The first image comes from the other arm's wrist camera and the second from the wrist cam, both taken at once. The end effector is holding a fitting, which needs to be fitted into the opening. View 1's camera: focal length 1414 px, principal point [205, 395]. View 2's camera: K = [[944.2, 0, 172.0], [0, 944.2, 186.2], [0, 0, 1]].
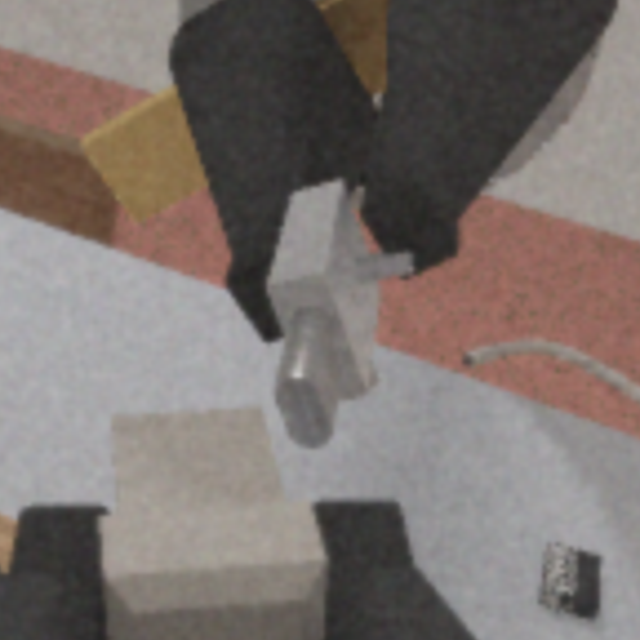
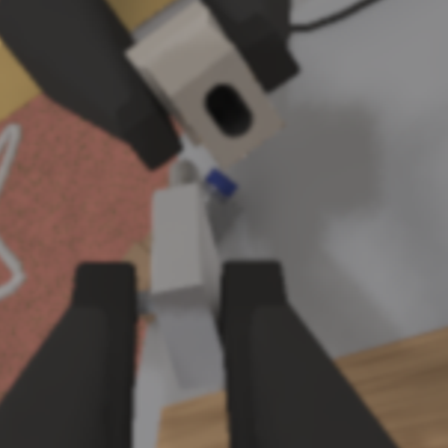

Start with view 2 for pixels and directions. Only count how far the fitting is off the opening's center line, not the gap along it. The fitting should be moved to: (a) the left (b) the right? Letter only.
b

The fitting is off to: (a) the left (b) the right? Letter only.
a

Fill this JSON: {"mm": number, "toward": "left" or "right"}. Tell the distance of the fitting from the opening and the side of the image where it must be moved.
{"mm": 10, "toward": "right"}

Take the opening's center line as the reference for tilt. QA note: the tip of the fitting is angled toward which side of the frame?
Right

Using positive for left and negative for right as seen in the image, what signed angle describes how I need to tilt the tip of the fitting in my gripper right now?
13.7°

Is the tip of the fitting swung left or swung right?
It's swung right.

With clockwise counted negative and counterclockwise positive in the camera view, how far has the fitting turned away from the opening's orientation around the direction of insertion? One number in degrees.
-19.5°

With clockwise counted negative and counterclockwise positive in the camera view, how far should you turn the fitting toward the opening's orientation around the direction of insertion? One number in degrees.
+19.5°

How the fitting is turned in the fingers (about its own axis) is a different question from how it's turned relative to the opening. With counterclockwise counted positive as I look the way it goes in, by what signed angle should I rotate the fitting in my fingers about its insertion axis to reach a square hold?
-12.8°

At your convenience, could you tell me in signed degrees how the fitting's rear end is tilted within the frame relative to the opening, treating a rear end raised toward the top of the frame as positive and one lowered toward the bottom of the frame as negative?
-7.1°

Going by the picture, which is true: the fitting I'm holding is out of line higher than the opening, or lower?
lower

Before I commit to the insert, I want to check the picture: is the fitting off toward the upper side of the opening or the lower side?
It's off toward the lower side in the picture.

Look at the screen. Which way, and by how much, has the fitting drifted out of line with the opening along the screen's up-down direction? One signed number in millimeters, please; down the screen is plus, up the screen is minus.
+7 mm
